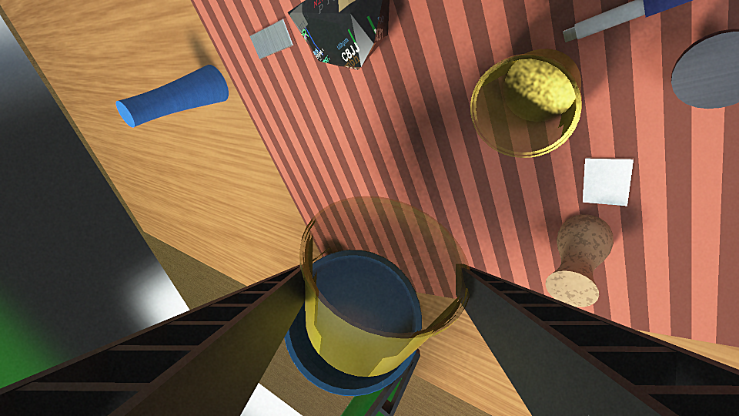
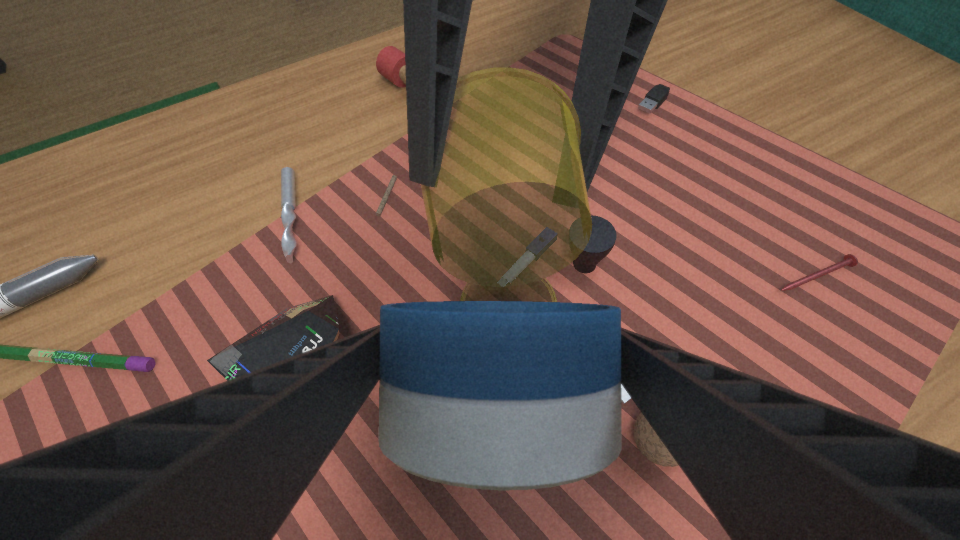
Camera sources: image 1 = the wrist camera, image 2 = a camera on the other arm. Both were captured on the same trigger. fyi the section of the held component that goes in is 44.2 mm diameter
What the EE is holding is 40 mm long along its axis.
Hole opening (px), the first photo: (352,319)
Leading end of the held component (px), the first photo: (361,318)
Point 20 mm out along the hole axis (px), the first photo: (348,321)
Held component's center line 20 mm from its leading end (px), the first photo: (373,290)
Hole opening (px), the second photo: (499,305)
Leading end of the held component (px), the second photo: (512,241)
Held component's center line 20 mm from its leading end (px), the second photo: (503,191)
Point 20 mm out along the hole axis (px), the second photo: (499,230)
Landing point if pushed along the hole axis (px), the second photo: (512,304)
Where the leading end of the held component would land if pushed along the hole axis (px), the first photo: (363,316)

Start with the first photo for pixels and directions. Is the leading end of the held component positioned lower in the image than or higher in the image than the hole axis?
Higher

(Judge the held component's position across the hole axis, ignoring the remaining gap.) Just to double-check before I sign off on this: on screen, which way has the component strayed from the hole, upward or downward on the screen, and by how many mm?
Upward, 1.0 mm

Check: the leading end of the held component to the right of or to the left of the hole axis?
Right

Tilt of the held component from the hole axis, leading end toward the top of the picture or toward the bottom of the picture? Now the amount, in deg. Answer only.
31 degrees down

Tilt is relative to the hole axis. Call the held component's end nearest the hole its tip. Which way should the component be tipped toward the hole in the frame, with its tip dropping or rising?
rising

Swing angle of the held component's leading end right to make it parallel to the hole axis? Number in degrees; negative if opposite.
14

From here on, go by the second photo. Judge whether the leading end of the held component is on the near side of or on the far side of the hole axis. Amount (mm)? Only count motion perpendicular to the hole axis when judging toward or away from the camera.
4.0 mm to the far side
